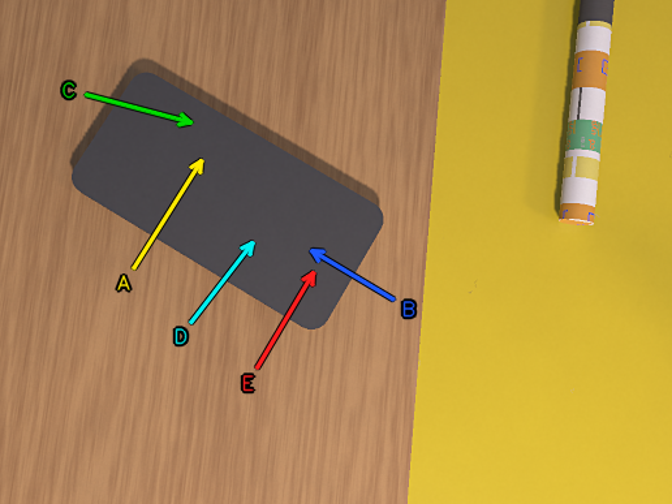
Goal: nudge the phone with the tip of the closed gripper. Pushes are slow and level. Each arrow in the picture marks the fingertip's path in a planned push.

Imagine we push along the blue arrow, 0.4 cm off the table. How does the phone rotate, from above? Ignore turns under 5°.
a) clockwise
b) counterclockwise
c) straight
c
